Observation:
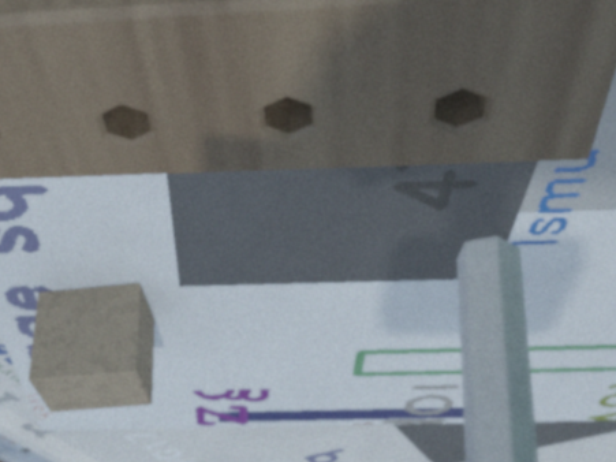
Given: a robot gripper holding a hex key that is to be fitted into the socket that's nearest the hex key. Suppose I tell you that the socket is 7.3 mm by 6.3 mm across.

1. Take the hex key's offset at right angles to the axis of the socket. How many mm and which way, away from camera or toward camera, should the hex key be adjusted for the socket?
5.7 mm away from the camera.

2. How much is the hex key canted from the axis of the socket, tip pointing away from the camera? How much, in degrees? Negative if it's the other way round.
-1

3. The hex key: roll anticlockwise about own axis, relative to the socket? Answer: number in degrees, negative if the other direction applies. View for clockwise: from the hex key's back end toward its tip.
-9

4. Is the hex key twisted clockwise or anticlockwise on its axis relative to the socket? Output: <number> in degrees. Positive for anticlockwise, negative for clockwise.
-9

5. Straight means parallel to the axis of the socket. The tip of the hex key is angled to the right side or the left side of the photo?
It is angled to the right side.

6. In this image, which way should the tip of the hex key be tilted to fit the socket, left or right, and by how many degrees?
Left, 3 degrees

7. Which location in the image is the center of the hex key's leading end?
(487, 250)

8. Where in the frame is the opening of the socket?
(460, 112)

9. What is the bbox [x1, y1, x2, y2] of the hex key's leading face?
[462, 236, 514, 264]

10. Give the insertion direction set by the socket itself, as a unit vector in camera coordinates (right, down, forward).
[0.08, -0.83, 0.56]

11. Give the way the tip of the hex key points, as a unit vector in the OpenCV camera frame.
[0.11, -0.84, 0.53]

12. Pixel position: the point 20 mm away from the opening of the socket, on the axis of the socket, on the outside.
(474, 237)

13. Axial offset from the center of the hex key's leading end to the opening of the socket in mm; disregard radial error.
26.0 mm

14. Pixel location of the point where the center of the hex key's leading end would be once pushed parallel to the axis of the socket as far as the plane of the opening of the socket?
(467, 79)
